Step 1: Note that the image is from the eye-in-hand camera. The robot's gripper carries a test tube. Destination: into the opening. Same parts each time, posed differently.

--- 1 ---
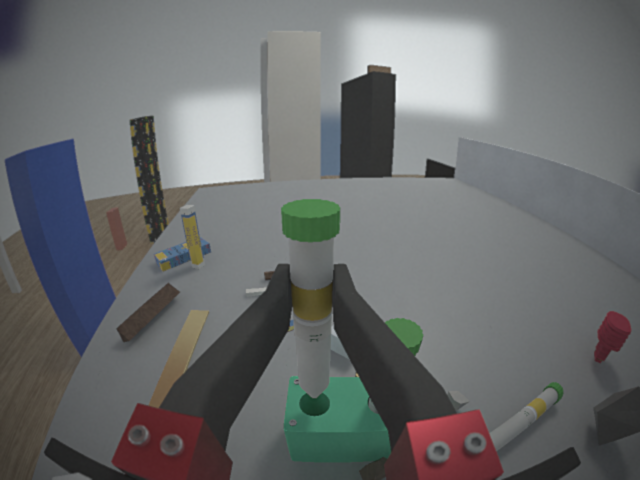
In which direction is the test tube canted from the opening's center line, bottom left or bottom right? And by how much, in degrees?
0°

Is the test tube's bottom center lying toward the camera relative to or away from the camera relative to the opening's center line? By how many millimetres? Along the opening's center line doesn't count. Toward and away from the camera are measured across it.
0.0 mm

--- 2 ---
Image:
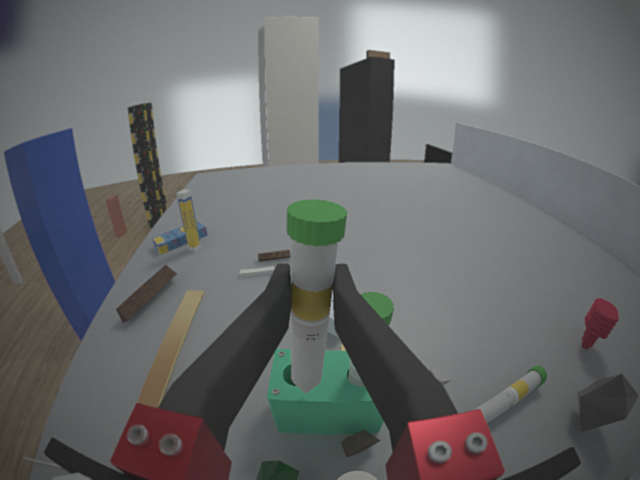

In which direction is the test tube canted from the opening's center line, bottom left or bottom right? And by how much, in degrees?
4° left

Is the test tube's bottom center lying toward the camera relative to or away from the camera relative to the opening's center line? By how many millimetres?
16.6 mm toward

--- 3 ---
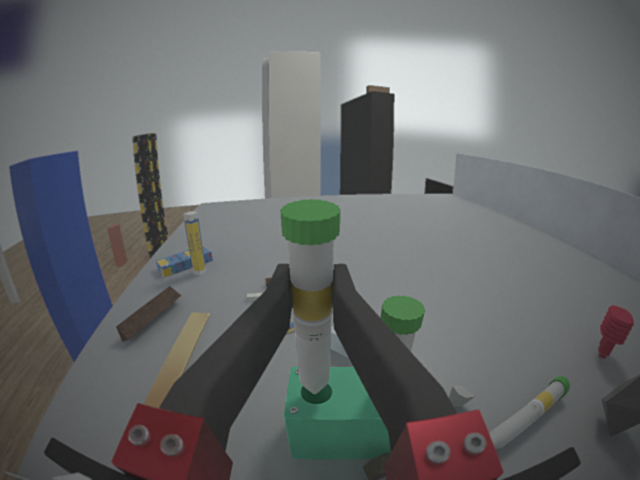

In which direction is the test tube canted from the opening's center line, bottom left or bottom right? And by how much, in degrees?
0°

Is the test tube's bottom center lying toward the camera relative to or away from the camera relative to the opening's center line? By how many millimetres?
0.4 mm away

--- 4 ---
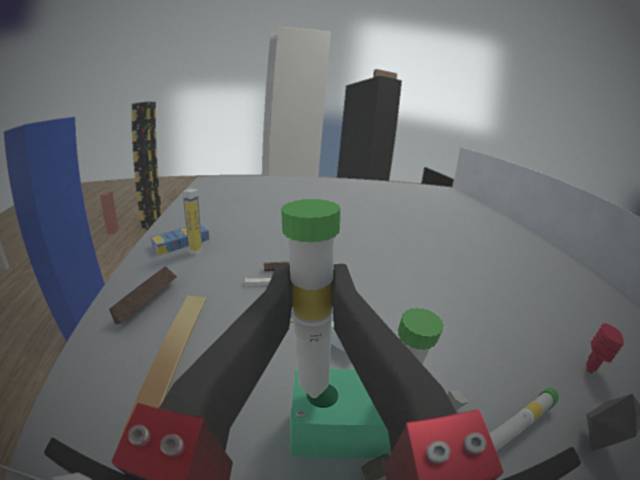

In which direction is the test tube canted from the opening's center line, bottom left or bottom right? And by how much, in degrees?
5° right

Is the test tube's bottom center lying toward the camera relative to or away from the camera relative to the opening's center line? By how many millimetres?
1.3 mm toward

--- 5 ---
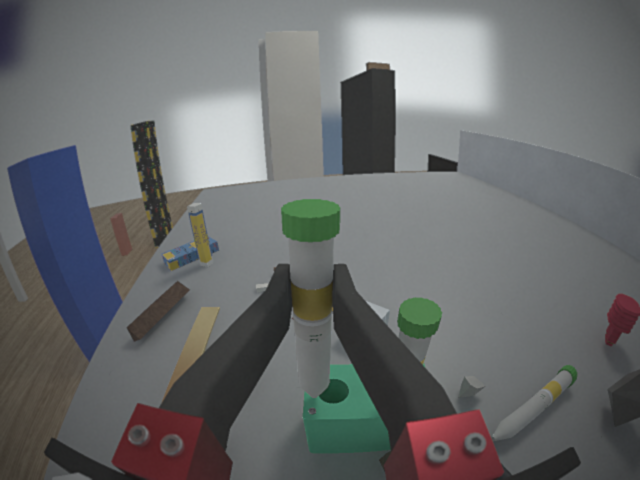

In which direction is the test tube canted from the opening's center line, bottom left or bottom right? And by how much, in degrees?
2° left

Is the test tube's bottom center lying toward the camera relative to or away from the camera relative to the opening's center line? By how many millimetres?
4.2 mm toward
